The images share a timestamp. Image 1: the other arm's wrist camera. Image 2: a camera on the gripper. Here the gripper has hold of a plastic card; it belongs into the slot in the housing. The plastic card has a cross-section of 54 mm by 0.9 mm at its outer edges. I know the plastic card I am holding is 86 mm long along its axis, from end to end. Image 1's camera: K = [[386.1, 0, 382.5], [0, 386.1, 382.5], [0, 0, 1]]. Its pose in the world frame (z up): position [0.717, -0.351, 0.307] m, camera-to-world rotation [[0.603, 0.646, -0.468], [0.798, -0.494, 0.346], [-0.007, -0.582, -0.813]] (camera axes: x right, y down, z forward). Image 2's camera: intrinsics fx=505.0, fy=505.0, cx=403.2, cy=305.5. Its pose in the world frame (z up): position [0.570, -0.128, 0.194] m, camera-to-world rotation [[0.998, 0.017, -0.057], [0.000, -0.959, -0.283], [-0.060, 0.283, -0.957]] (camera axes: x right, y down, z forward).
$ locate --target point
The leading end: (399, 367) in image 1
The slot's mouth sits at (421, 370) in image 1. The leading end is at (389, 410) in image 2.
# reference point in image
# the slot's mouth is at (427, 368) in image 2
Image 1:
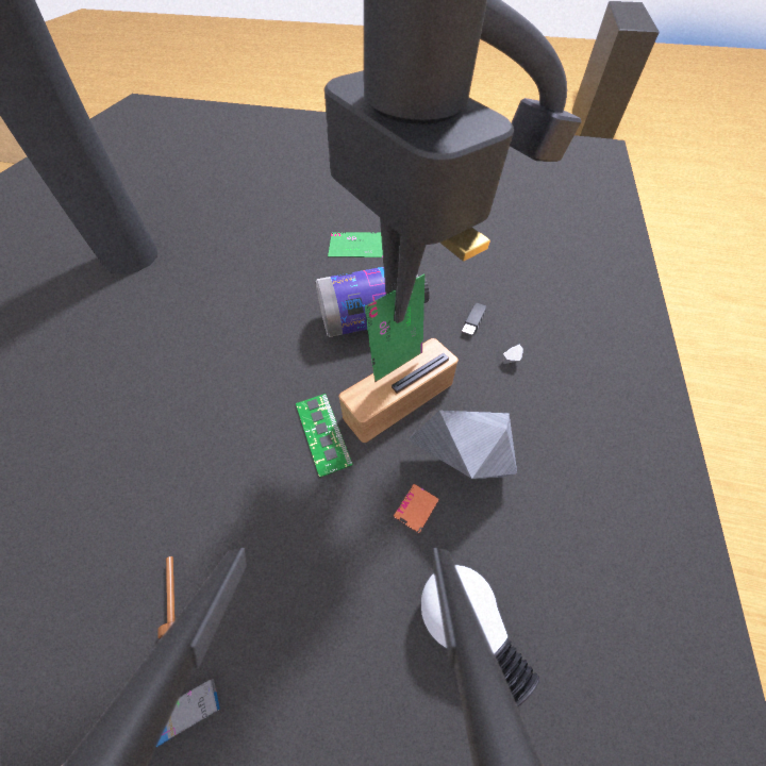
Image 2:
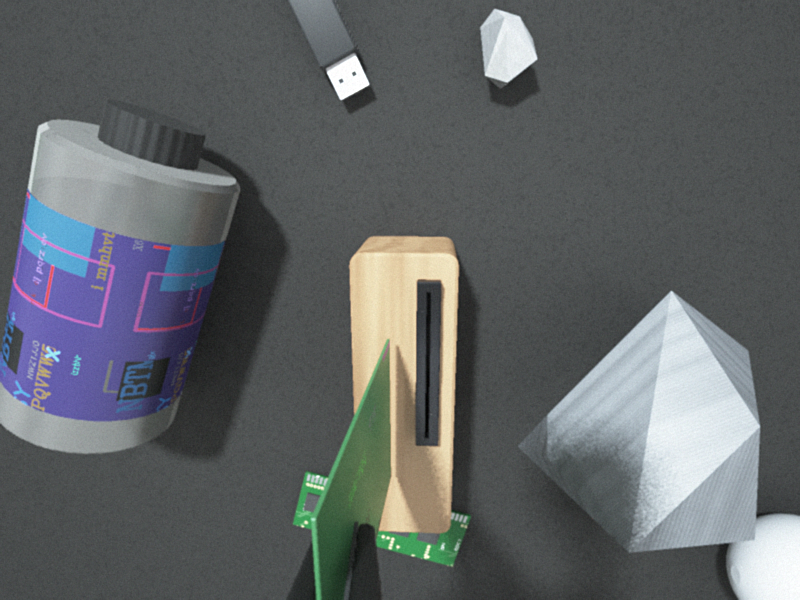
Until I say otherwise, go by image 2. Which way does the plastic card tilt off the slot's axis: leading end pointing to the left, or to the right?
right
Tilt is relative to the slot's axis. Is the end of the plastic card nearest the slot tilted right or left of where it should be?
right
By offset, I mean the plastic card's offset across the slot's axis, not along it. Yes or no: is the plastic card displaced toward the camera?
No
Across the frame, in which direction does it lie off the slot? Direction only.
left
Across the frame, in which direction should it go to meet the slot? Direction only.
right
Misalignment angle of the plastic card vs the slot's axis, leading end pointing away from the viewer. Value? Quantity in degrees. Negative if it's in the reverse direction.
-2
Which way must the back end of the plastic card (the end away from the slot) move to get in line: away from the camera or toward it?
Toward it
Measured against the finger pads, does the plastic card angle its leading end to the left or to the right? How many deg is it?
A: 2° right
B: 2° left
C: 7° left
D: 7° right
D
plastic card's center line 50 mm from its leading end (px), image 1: (397, 326)
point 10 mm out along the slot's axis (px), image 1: (421, 363)
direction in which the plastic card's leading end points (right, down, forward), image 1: [0.06, 0.61, 0.79]
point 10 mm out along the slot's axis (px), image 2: (427, 380)
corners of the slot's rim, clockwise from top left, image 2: (426, 294), (431, 294), (428, 436), (424, 436)
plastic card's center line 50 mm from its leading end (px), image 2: (360, 507)
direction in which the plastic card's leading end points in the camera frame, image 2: [0.12, -0.30, 0.95]
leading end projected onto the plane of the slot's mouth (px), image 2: (390, 405)
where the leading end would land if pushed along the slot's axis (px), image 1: (399, 369)
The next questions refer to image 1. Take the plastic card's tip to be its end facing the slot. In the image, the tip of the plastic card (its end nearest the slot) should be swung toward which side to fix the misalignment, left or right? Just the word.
left
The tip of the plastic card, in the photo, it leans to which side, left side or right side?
right
